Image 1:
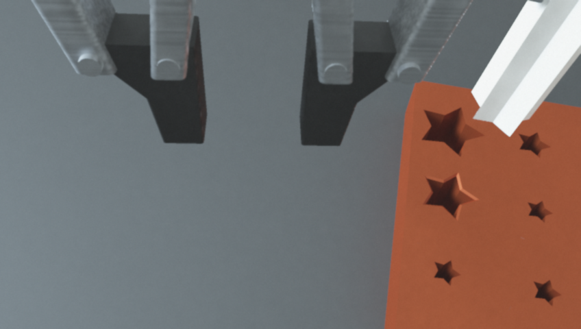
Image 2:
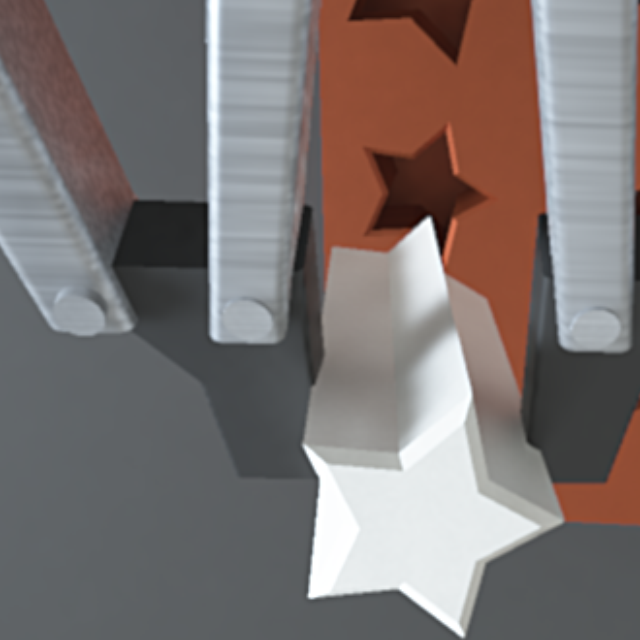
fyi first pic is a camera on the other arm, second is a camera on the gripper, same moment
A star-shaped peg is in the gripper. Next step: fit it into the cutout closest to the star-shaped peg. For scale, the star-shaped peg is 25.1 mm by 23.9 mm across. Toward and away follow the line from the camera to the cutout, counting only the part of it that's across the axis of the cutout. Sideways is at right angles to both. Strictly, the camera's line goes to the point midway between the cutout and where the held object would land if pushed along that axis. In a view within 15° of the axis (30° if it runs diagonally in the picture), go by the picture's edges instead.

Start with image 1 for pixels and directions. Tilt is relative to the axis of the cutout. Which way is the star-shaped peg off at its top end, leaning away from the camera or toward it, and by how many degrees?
Away from the camera, 5.1°
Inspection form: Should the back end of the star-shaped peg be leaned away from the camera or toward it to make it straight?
The back end should be leaned 5.1° toward the camera.
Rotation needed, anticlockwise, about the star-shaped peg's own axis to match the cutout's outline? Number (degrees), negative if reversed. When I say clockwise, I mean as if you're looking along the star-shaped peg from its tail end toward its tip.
-0.5
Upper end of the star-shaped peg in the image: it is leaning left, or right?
right
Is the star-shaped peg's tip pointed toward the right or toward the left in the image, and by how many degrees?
Toward the left, 5.0°
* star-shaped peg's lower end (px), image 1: (496, 113)
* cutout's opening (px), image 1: (448, 194)
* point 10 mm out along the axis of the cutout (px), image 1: (454, 183)
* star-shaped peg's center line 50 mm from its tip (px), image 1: (566, 12)
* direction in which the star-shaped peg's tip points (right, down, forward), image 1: [-0.16, 0.59, 0.79]
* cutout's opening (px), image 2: (424, 196)
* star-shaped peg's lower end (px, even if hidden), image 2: (402, 295)
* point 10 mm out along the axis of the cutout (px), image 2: (420, 207)
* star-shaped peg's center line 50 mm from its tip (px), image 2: (412, 404)
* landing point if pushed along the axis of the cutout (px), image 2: (430, 202)
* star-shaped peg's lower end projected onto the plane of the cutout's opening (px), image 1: (450, 196)
